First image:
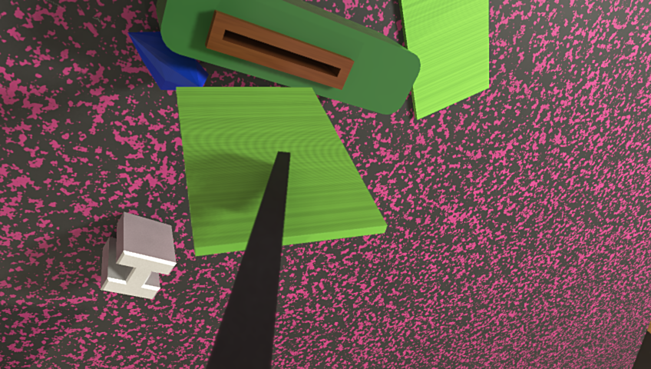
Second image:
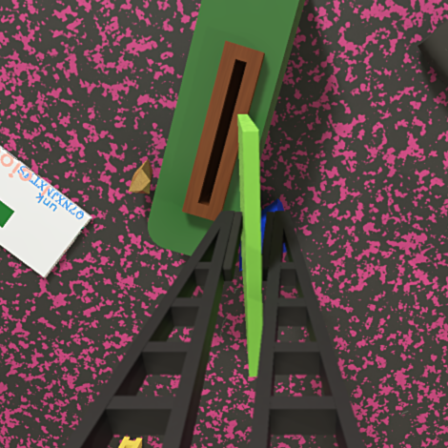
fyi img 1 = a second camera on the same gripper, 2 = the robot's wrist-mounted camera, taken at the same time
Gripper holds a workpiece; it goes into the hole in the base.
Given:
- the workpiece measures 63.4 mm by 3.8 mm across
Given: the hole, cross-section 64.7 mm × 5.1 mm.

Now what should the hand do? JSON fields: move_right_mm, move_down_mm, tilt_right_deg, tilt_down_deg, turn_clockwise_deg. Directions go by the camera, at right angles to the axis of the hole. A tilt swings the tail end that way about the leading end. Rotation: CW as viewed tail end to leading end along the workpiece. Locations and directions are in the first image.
{"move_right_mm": 24.4, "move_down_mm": -8.2, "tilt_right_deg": 3, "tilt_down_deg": -8, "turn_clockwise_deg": 17}
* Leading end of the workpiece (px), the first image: (247,90)
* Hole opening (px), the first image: (285,55)
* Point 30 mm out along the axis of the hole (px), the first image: (304,76)
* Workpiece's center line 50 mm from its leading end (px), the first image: (269,155)
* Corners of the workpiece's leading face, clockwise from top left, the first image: (175,86), (311,86), (310,93), (176,94)
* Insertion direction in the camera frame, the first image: [-0.35, -0.55, 0.76]
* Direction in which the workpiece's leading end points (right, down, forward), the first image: [-0.30, -0.66, 0.69]
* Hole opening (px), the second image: (221,134)
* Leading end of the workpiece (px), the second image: (244,192)
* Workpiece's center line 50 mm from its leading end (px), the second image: (248,219)
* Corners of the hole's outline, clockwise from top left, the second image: (235,58), (246,62), (208,206), (197,202)
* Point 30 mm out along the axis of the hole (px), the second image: (209,137)
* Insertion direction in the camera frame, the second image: [0.00, -0.21, 0.98]
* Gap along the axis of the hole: 17.3 mm
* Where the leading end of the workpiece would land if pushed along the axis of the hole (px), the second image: (249,186)
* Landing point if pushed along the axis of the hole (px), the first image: (239,77)
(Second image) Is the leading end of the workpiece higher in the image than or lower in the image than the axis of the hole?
Lower
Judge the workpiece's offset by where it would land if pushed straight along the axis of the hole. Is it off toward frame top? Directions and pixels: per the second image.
No
